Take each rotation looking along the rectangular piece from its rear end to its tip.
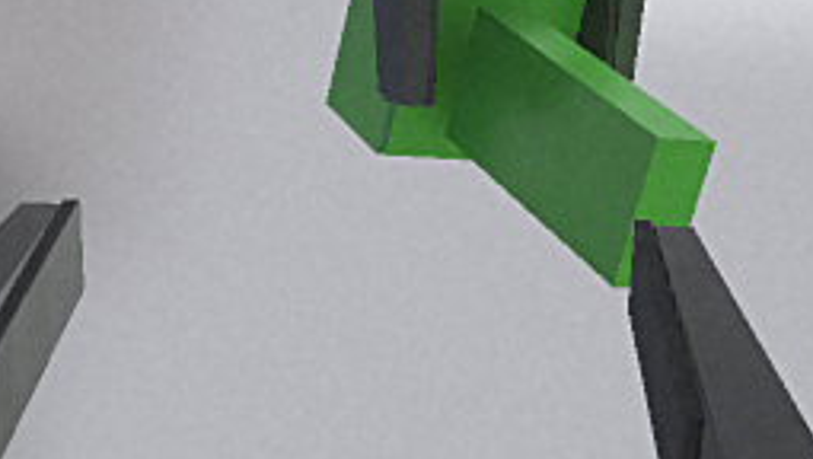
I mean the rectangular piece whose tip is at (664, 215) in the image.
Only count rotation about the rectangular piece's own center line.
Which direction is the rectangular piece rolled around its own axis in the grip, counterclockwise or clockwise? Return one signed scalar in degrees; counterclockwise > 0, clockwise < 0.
5
